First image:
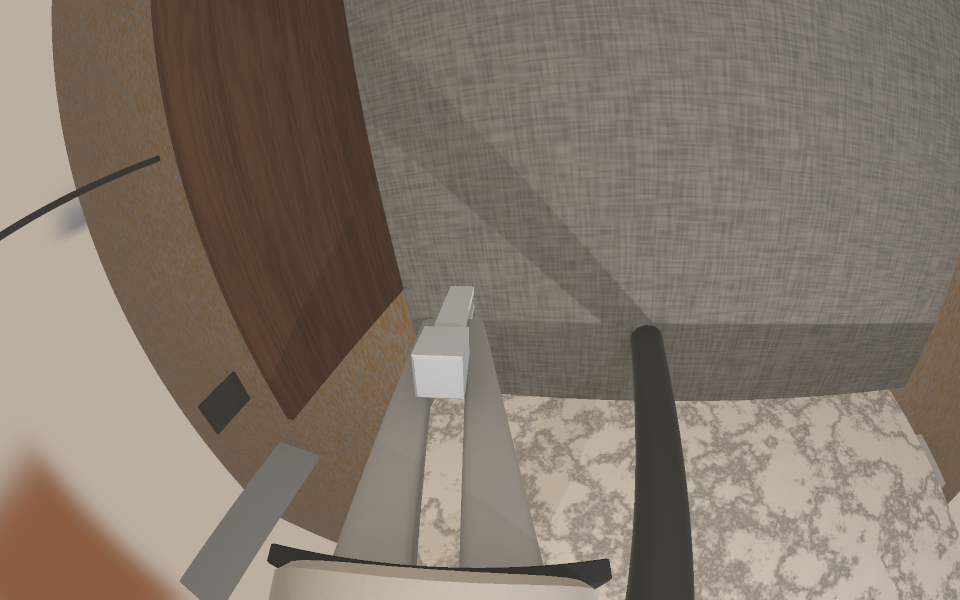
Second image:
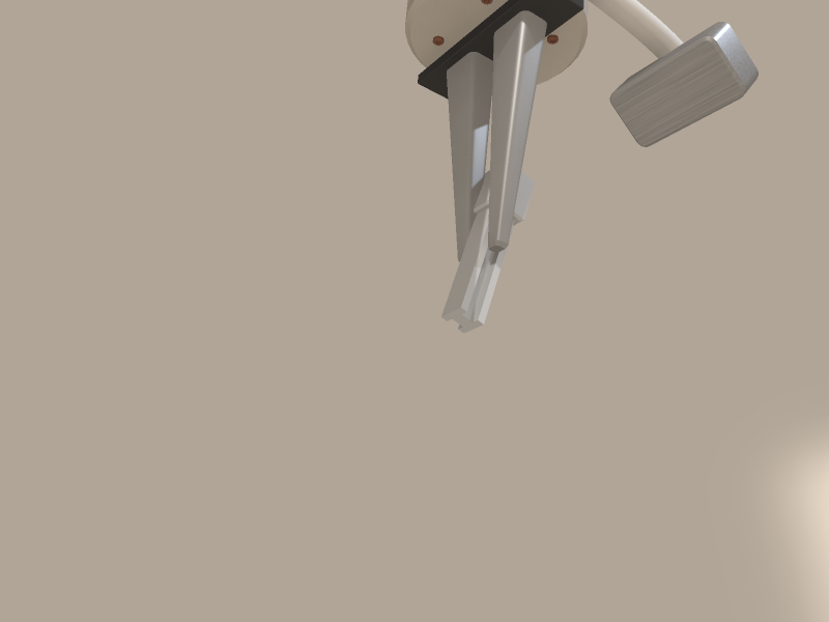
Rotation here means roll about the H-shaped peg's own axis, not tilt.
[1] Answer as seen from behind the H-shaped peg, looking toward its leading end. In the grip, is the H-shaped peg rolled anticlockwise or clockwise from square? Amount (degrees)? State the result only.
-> 0°
